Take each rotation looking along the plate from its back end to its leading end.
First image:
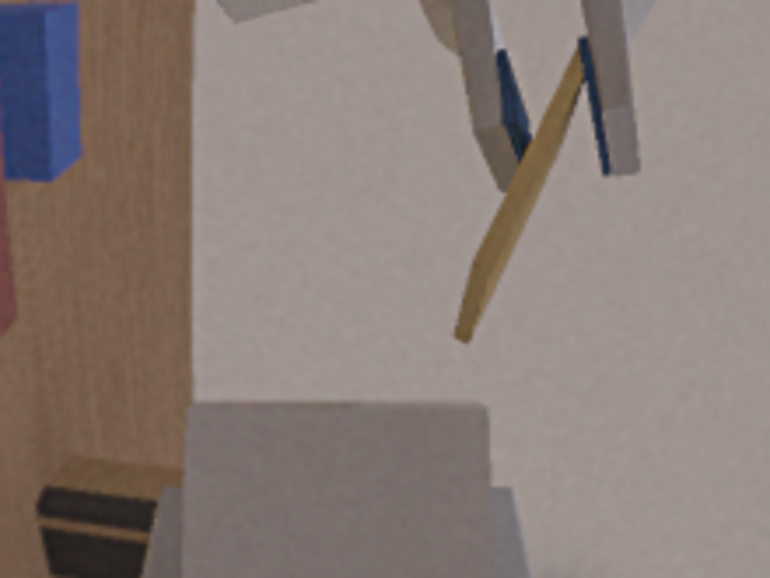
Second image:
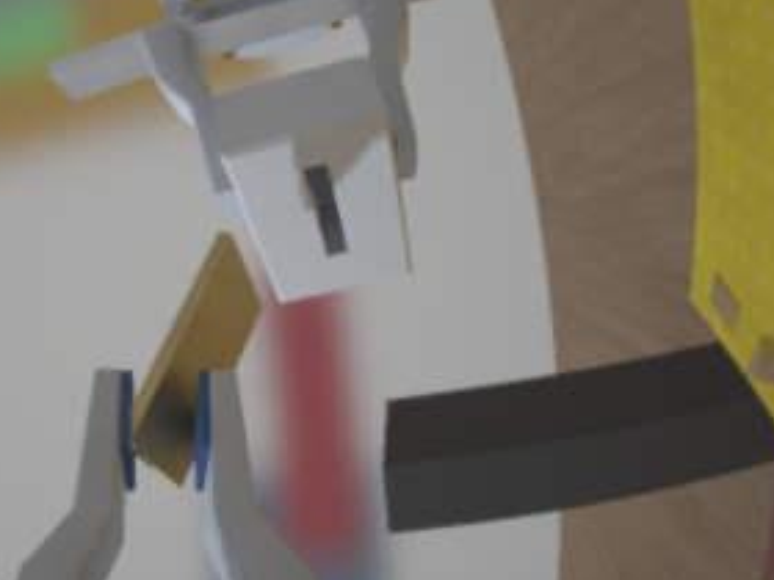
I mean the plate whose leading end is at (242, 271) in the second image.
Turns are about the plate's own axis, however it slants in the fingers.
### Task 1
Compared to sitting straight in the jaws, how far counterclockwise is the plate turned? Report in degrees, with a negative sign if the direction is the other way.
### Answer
+21

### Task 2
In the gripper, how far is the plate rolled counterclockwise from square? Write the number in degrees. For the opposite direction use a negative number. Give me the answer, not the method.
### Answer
+21

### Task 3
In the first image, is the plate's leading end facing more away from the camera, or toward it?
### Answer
toward
